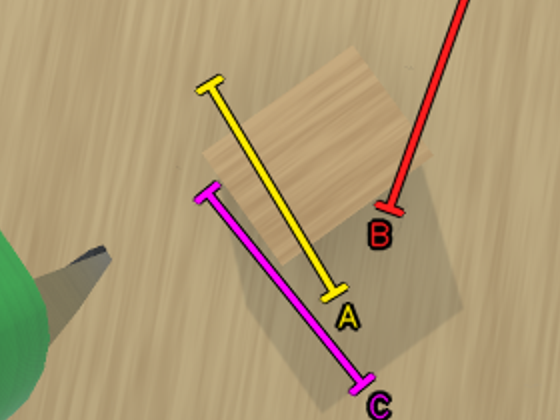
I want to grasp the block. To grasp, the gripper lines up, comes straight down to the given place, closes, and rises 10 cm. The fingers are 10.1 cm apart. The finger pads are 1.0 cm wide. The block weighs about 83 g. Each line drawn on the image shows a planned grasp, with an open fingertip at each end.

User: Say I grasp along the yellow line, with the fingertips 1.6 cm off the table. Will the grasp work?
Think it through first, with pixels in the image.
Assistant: Open fingertips: (209, 84) and (334, 293)
Way in: clear.
The fingers overlap it by 1.9 cm from their tips.
Width at the pads: 5.4 cm
Once gripped, the pads press on it about 5° from head-on.
Weight: about 83 g
Center of mass: (317, 155), 2.4 cm horizontally from the middle of where it's gripped
The pads can hold that.
Answer: Yes.
